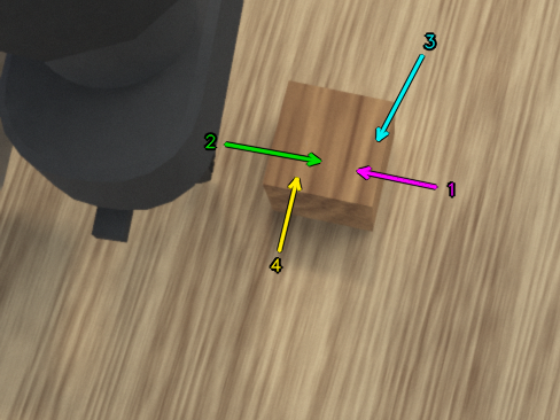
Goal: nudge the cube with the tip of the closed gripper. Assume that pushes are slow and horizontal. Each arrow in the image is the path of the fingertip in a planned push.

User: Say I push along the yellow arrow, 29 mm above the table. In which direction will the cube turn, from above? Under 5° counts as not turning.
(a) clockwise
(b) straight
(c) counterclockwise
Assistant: a
